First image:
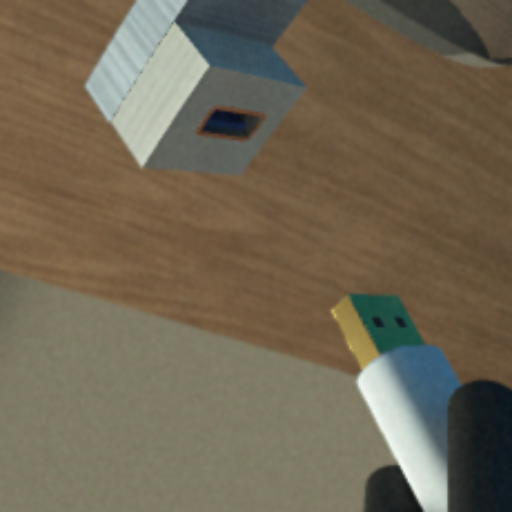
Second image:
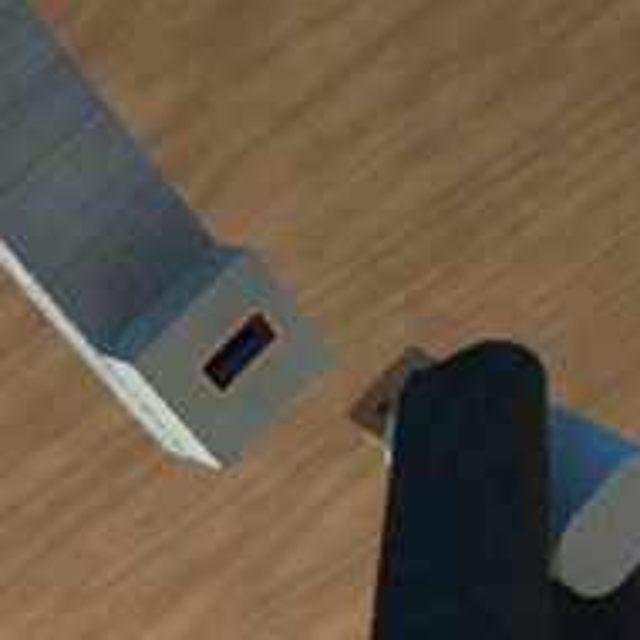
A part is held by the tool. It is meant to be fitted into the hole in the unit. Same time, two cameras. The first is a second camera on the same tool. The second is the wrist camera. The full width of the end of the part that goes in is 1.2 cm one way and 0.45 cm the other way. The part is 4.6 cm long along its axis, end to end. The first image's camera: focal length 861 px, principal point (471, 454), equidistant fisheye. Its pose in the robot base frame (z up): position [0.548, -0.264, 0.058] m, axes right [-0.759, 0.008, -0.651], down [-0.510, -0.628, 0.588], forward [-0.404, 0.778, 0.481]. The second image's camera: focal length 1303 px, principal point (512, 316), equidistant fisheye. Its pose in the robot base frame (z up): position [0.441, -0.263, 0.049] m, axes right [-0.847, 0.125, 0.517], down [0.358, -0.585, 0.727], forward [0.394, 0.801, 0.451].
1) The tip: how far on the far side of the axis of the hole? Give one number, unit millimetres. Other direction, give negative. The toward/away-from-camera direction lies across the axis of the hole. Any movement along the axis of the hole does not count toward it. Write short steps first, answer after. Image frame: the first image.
The first image: tip at (365, 301), hole at (231, 123)
The second image: tip at (386, 390), hole at (239, 351)
Let g be the gap along the axis, d the offset away from the first image's camera, and s the offset to the right in the first image
s ≈ -0.5 mm
In the first image it looks 35.3 mm out along the axis: 0.81 g + 0.58 d = 35.3
In the second image it looks 18.5 mm out along the axis: 0.43 g + 0.81 d - 0.41 s = 18.5
Solving: g = 44.2 mm, d = -0.9 mm
Answer: -0.9
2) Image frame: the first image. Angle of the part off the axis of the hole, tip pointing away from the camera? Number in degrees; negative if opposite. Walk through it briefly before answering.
If it were straight, the part would be seen about 69° from end-on
It's seen about 65° from end-on
Its tail end leans 69 - 65 = 4° nearer to the camera, so its tip points further from the camera
Answer: +4
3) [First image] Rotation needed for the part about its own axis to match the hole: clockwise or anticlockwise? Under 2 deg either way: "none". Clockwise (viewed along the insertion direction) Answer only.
clockwise
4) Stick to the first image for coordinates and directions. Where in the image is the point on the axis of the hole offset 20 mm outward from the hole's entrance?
(289, 198)
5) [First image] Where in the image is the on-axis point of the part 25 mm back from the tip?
(437, 435)
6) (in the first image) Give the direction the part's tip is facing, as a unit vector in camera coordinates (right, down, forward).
[-0.47, -0.85, 0.22]
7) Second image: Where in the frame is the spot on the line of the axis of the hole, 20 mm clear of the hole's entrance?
(300, 365)
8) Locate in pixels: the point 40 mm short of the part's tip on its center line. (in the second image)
(582, 503)
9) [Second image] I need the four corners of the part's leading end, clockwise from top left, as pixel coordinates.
(409, 343), (429, 366), (364, 438), (342, 415)
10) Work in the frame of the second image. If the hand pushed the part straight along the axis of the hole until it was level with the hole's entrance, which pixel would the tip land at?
(235, 356)
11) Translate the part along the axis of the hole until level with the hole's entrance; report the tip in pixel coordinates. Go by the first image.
(228, 123)
